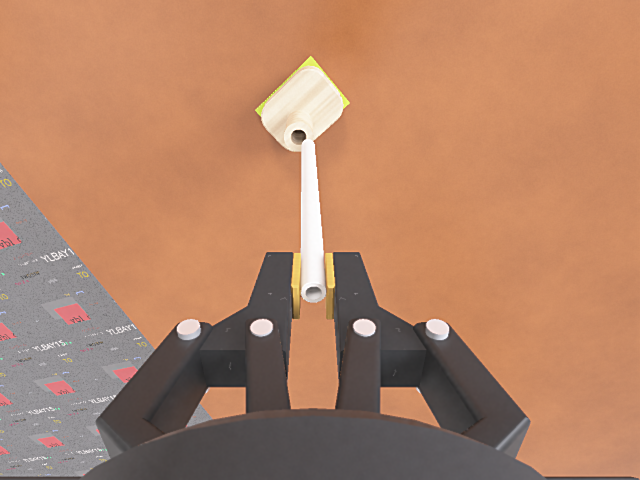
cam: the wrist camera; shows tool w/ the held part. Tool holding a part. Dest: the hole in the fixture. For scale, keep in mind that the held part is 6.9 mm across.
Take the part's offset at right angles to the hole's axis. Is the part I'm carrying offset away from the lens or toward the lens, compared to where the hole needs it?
It's offset away from the lens.
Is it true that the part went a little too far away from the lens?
Yes
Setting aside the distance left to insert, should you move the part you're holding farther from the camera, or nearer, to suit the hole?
Nearer
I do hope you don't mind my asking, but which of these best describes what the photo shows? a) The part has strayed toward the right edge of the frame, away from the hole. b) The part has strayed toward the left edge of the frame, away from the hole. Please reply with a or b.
a
